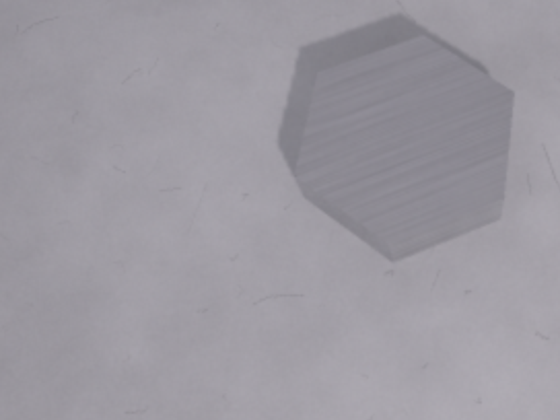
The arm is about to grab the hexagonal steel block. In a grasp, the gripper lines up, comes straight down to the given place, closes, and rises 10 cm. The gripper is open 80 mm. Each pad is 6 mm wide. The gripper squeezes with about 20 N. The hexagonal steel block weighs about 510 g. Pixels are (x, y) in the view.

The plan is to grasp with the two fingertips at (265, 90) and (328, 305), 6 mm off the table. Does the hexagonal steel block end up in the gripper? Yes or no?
No
